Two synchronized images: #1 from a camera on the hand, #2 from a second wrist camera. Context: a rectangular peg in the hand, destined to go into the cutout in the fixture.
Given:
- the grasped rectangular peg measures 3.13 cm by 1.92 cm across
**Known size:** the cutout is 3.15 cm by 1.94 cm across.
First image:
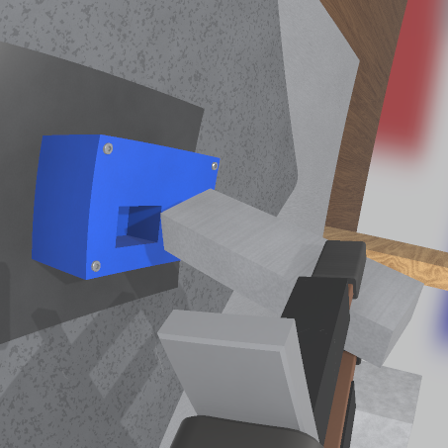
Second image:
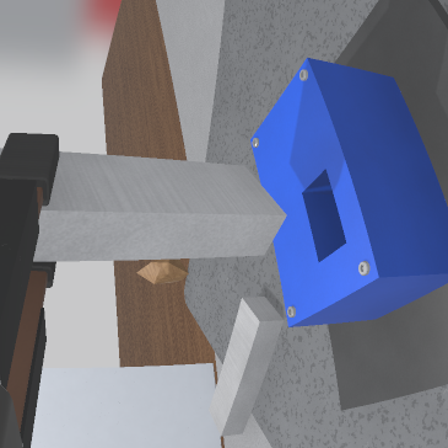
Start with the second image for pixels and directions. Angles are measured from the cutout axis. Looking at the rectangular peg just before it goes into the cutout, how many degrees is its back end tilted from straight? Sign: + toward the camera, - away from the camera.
+12.5°
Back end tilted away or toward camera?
toward
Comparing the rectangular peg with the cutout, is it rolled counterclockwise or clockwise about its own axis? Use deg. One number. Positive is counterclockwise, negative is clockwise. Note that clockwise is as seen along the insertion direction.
+24.8
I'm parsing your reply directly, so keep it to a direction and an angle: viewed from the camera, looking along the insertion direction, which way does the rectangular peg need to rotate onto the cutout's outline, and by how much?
clockwise 24.8°
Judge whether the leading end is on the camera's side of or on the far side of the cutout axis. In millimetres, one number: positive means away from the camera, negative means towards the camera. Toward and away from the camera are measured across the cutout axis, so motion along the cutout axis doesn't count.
+9.0
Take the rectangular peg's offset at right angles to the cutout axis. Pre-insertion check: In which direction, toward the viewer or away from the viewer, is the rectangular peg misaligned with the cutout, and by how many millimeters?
Away from the viewer, 9.0 mm
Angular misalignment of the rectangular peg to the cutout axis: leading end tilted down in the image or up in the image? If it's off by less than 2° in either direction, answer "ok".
ok
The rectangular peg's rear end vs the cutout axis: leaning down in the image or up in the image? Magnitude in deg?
Down, 0.8°
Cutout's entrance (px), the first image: (139, 225)
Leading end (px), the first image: (187, 218)
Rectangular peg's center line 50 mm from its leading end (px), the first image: (268, 258)
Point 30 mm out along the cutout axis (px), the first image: (183, 235)
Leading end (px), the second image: (254, 209)
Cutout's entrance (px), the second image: (322, 216)
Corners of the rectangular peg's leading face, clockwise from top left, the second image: (244, 165), (287, 215), (264, 255), (226, 204)
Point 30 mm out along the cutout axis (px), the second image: (257, 213)
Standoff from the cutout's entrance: 26.6 mm
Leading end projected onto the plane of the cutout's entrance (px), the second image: (310, 211)
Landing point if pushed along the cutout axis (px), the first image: (148, 210)
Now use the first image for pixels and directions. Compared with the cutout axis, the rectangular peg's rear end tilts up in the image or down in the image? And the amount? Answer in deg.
Down, 11.5°
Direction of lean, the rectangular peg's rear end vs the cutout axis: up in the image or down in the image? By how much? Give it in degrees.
Down, 11.5°
